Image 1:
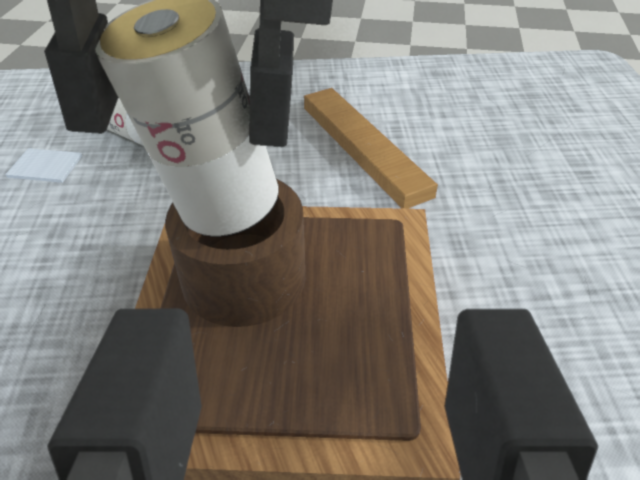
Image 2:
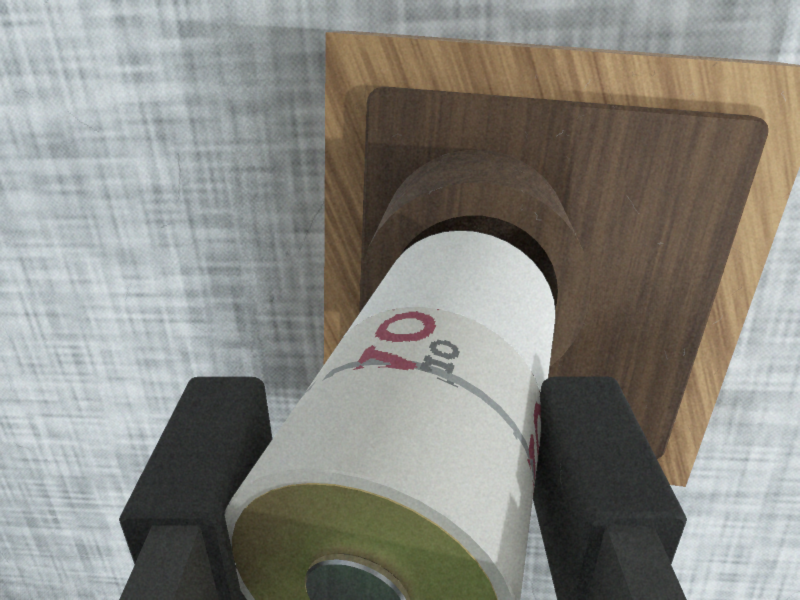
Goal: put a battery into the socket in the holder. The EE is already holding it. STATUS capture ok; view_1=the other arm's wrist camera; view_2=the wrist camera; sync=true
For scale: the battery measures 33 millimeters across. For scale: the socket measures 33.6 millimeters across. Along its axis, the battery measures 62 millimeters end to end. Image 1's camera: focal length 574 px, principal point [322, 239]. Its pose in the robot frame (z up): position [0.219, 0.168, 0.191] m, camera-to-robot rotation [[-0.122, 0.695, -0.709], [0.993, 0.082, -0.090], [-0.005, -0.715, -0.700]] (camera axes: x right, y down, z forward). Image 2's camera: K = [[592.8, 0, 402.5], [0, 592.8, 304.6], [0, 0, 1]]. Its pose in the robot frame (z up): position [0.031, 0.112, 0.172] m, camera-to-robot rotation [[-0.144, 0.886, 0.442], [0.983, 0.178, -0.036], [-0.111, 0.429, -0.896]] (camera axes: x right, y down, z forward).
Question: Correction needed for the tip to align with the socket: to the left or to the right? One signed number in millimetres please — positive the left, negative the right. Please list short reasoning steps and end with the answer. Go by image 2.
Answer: Tip at [466, 310], socket at [472, 295]
Gap along the axis ≈ 7.0 mm
Pushed straight in, it lands at [466, 295]
Its miss has a component of 5.5 px to the left
Scale that way ≈ 4.99 px/mm
Offset = 5.5 / 4.99 = 1.1 mm
Answer: -1.1
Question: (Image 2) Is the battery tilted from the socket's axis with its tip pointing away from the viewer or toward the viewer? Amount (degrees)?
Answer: toward, 4 degrees
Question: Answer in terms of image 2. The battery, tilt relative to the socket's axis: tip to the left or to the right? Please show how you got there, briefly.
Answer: Tip at [466, 310]
50 mm back along its center line: [389, 510]
If it were straight, that would be at [460, 499]
The difference has a component of 71.4 px to the left
At about 8.45 px/mm, that's 71.4 / 8.45 = 8.4 mm
Its rear end leans asin(8.4 / 50) = 10° that way, so its tip points to the right
Answer: right
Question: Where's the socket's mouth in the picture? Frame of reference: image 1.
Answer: [234, 214]
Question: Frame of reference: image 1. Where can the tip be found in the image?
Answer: [229, 198]
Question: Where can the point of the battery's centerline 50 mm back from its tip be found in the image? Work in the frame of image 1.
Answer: [173, 64]
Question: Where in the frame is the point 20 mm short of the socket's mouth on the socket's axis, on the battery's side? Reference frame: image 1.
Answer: [227, 166]
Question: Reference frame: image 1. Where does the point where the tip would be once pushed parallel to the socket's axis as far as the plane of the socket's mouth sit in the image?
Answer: [231, 214]
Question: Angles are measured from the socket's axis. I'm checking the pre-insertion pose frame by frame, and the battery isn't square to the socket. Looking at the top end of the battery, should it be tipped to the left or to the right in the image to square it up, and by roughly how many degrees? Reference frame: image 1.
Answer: To the right, about 10°
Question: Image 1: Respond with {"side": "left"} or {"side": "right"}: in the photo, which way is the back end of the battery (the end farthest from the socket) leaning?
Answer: {"side": "left"}
